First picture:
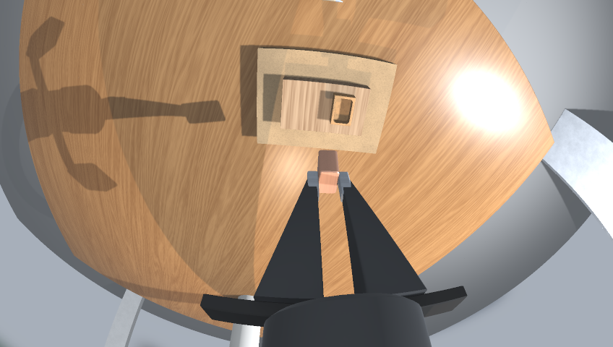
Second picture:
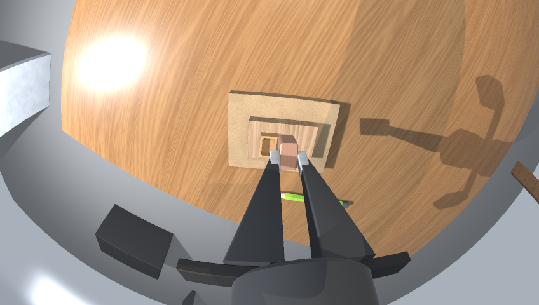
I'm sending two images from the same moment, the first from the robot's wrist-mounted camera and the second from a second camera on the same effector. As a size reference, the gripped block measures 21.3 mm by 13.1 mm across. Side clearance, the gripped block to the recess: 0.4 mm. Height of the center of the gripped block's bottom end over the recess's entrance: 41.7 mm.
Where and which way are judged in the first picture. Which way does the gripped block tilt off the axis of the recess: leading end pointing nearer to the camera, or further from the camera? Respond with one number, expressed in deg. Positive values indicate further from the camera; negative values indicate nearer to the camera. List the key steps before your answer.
Leading end at [326, 161]
20 mm back along its center line: [327, 181]
If it were straight, that would be at [328, 177]
The difference has a component of 3.9 px further from the camera
At about 1.23 px/mm, that's 3.9 / 1.23 = 3.2 mm
Its back end leans asin(3.2 / 20) = 9° that way, so its leading end points nearer to the camera
Final answer: -9
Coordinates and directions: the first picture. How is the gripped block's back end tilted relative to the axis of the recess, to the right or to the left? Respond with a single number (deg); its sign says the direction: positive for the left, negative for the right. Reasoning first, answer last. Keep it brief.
Leading end at [326, 161]
20 mm back along its center line: [327, 181]
If it were straight, that would be at [328, 177]
The difference has a component of 2.2 px to the left
At about 1.52 px/mm, that's 2.2 / 1.52 = 1.4 mm
Its back end leans asin(1.4 / 20) = 4° that way, so its leading end points to the right
Final answer: 4
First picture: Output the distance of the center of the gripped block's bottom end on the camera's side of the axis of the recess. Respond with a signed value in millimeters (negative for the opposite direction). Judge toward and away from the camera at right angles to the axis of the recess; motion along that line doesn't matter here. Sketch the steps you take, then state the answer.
The first picture: leading end at [326, 161], recess at [342, 111]
The second picture: leading end at [285, 147], recess at [268, 147]
Let g be the gap along the axis, d the offset away from the first picture's camera, and s the offset to the right in the first picture
s ≈ -21.1 mm
In the first picture it looks 29.1 mm out along the axis: 0.36 g + 0.92 d + 0.14 s = 29.1
In the second picture it looks -0.4 mm out along the axis: 0.49 g - 0.84 d + 0.25 s = -0.4
Solving: g = 41.7 mm, d = 18.5 mm
Final answer: -18.5
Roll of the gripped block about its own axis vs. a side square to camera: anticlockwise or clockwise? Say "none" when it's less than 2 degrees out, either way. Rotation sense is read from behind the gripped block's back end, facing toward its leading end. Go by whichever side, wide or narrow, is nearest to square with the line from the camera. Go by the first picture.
Clockwise
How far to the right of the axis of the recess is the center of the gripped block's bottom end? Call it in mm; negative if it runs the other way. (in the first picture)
-21.1
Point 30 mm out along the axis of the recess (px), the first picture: [348, 125]
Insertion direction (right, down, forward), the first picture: [0.01, -0.58, 0.82]
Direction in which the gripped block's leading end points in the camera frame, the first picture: [0.04, -0.71, 0.70]
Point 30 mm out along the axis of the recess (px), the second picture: [267, 163]
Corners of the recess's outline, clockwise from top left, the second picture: [262, 137], [275, 138], [273, 156], [261, 155]
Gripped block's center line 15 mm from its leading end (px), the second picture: [287, 153]
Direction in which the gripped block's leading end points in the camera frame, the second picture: [-0.02, -0.35, 0.93]
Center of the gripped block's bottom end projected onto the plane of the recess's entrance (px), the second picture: [283, 127]
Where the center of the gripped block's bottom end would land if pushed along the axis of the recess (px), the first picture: [323, 135]
